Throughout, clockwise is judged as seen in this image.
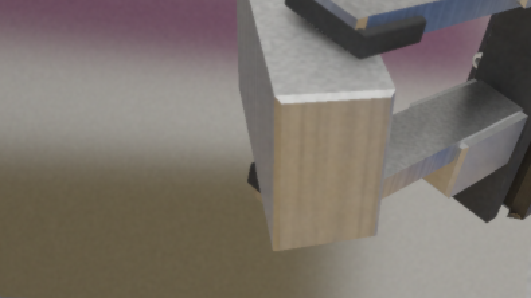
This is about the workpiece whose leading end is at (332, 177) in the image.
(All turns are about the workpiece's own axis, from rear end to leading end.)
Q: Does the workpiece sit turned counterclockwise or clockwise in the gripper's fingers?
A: counterclockwise
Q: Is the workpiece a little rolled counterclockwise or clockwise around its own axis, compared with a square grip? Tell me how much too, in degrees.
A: counterclockwise, 9°
